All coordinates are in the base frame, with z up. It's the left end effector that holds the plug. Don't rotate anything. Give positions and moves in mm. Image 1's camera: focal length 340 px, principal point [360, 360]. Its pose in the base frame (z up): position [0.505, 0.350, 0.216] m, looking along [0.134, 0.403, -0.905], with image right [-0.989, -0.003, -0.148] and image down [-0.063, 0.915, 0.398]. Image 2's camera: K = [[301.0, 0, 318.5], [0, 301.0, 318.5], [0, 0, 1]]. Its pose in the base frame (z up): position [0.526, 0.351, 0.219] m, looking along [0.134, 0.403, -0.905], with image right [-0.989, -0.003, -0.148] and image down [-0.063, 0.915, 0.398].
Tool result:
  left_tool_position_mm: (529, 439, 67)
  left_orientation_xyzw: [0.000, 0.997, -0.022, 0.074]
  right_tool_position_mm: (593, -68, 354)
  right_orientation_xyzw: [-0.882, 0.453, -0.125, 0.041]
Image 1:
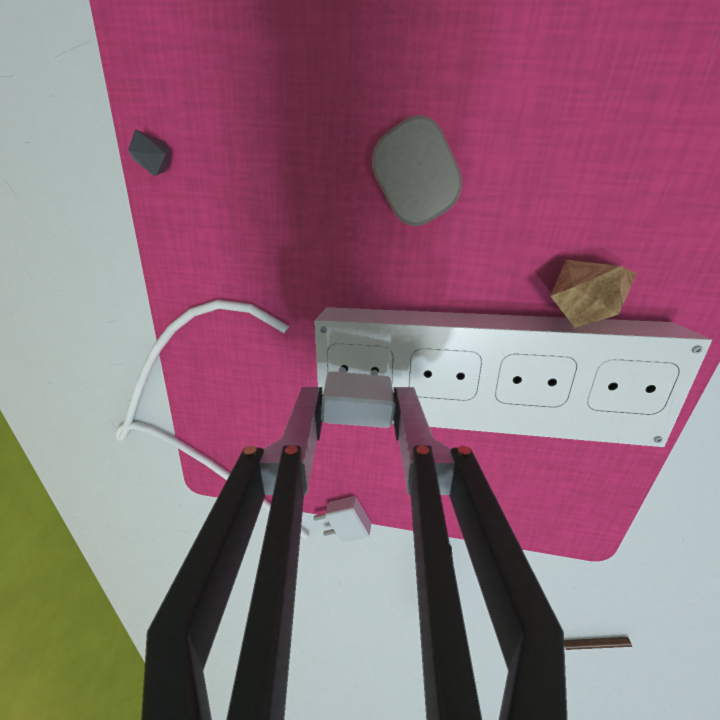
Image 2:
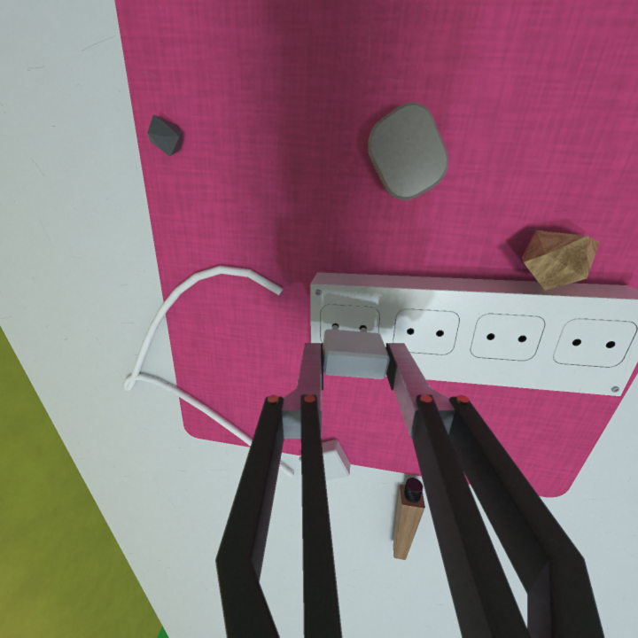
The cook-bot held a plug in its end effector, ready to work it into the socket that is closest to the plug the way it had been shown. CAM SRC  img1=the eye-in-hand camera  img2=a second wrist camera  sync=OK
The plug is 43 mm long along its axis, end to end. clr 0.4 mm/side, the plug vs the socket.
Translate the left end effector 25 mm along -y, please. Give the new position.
(529, 414, 67)
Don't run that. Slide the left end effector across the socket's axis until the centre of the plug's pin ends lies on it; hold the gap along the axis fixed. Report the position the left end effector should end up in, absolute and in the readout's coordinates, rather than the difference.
(529, 441, 67)
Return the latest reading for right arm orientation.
[-0.882, 0.453, -0.125, 0.041]
